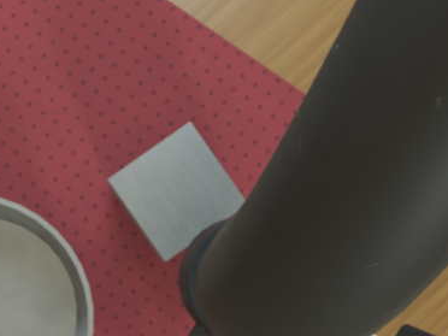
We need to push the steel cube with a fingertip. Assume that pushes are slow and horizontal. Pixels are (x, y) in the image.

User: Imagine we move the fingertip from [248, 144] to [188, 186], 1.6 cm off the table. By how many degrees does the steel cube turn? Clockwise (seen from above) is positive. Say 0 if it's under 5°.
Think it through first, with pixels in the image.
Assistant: In the image, it goes mostly left.
The center of mass is at [175, 194].
The push's line passes through the center of mass.
Pushing left, through the center of mass, slides it with almost no turn.
Answer: 0
